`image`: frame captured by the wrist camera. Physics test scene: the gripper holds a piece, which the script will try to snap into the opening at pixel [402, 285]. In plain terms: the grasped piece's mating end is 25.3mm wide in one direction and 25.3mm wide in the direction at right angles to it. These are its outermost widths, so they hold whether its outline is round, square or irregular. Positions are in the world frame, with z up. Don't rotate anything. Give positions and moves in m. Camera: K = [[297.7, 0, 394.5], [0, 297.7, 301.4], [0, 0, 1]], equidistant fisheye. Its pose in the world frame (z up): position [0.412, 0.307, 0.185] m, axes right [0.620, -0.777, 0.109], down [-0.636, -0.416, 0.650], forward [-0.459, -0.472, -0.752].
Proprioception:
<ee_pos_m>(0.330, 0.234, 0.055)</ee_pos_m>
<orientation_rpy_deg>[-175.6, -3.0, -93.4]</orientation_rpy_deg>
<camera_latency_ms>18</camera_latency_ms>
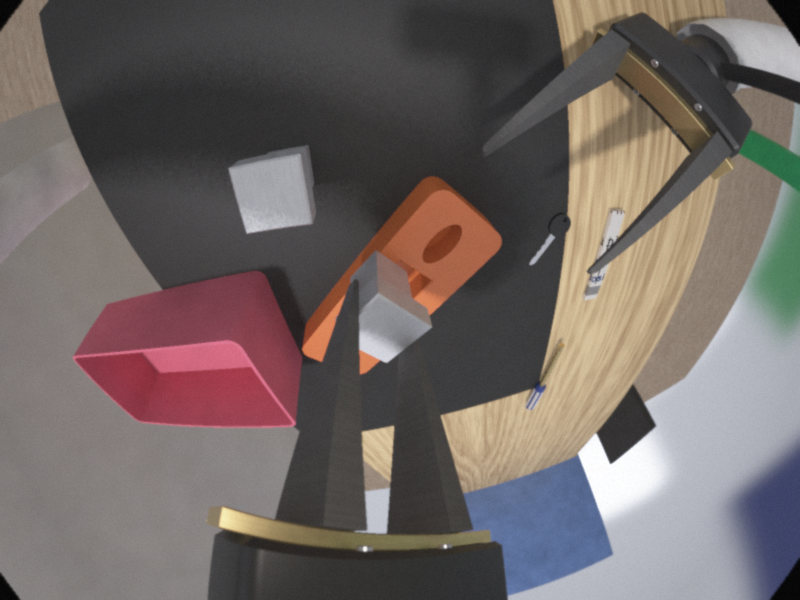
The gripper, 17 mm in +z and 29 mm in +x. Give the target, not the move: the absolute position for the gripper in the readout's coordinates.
(0.359, 0.234, 0.072)

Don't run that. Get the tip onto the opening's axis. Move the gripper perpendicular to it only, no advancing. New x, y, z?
(0.330, 0.213, 0.055)
